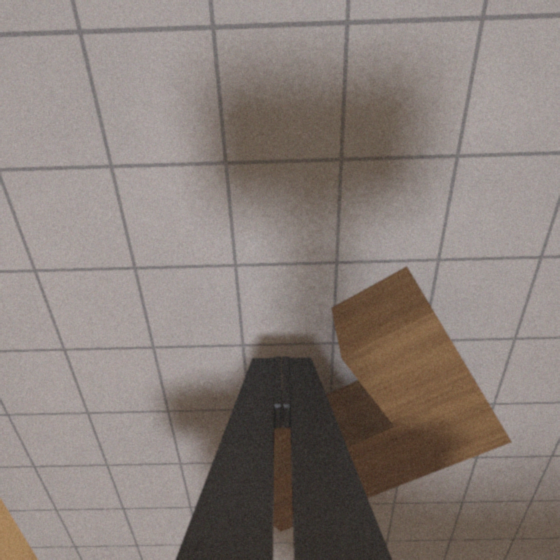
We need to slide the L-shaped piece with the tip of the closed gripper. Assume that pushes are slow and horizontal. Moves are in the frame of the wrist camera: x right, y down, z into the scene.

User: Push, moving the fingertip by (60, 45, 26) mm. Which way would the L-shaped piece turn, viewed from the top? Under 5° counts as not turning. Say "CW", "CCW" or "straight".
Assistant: CCW

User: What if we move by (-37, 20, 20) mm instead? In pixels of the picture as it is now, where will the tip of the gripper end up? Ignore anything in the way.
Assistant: (179, 410)

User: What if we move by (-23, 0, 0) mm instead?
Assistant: (209, 367)
